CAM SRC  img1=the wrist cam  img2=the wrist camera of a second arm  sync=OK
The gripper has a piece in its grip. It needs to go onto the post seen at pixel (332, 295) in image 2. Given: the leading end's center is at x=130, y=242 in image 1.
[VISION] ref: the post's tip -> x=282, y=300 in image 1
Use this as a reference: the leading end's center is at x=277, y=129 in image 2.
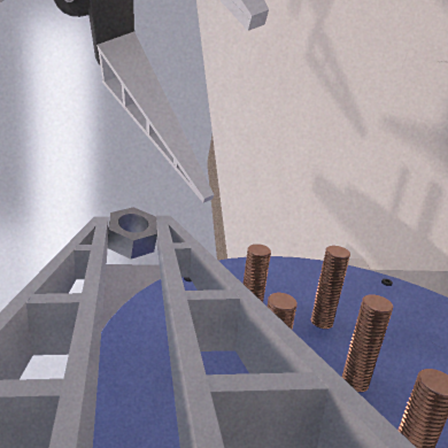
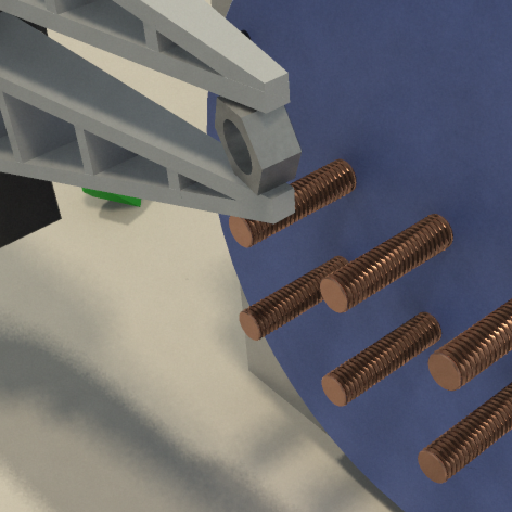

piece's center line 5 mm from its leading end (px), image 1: x=132, y=228
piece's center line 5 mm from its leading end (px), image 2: x=248, y=142
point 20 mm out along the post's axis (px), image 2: x=252, y=344
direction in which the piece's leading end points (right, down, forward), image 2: [0.85, -0.47, 0.25]
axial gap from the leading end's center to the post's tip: 15.1 mm
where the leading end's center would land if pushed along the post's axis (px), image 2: x=352, y=93
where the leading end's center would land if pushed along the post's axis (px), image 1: x=130, y=287

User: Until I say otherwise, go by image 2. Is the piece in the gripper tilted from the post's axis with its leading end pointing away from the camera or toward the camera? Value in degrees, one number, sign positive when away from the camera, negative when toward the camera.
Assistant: -12

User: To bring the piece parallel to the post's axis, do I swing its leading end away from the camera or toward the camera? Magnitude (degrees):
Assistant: 12° away

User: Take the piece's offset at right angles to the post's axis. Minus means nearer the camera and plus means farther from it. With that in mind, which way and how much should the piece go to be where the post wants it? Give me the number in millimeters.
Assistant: +32.8 mm

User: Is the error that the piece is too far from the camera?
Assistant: No

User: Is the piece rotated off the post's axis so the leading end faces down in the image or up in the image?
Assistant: down

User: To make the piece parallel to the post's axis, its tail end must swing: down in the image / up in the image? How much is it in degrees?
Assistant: 3° down

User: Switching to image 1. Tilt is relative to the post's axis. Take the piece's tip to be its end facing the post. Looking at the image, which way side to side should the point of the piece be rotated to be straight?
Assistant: Right

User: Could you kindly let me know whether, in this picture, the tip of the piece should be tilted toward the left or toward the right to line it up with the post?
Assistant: The tip should be tilted toward the right.
